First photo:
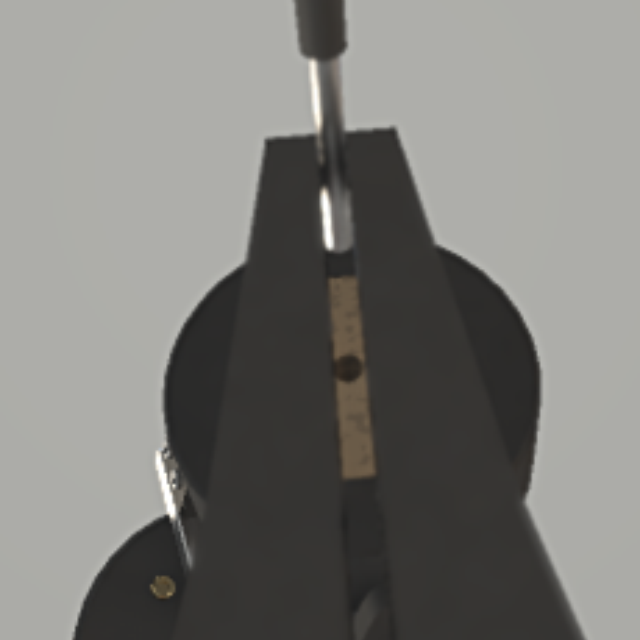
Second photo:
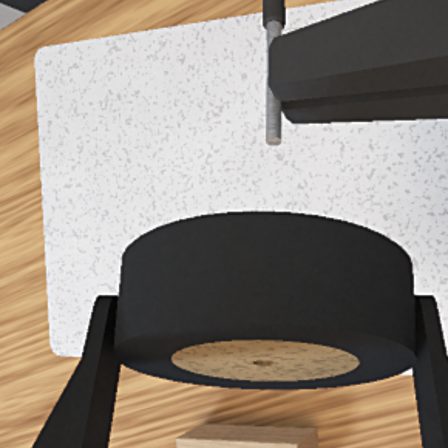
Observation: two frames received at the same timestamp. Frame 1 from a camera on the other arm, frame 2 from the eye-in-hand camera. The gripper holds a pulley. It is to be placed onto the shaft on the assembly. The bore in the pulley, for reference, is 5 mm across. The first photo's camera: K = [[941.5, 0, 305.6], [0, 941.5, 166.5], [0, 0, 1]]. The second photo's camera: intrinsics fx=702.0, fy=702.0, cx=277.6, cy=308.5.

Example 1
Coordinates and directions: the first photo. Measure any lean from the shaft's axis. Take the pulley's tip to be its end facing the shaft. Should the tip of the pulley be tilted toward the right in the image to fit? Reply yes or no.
yes

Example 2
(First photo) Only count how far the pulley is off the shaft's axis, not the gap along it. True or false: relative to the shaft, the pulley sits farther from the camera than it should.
True

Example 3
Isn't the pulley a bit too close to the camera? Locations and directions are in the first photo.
No

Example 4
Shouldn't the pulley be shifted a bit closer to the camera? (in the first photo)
Yes

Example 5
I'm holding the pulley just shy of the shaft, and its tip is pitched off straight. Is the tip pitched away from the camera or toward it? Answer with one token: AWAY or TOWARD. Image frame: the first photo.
TOWARD
